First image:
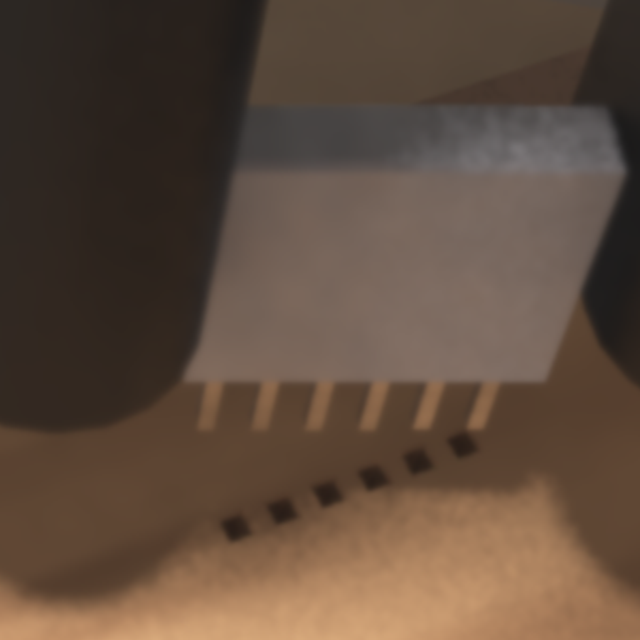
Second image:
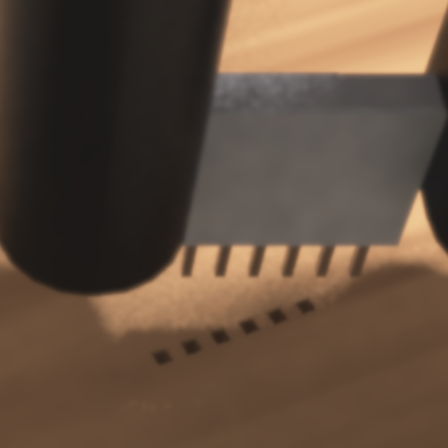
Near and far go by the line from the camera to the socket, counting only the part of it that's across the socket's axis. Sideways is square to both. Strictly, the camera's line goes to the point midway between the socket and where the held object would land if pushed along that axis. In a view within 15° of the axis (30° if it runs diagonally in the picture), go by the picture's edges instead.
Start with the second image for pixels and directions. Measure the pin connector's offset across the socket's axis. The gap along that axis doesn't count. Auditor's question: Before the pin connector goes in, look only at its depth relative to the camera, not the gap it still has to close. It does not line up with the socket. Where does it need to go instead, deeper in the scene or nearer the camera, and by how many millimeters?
Nearer the camera, 0.7 mm
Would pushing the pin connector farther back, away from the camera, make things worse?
Yes
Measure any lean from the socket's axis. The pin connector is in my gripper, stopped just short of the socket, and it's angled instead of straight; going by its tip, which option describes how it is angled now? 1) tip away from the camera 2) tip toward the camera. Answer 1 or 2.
1
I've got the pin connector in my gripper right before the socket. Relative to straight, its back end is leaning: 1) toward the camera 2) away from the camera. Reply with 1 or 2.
1
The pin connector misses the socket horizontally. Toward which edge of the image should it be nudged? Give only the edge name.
left
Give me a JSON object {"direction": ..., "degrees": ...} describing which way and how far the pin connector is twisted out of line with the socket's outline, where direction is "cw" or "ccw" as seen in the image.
{"direction": "cw", "degrees": 22}
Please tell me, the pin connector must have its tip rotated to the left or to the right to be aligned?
To the right.
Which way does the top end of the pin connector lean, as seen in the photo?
Right
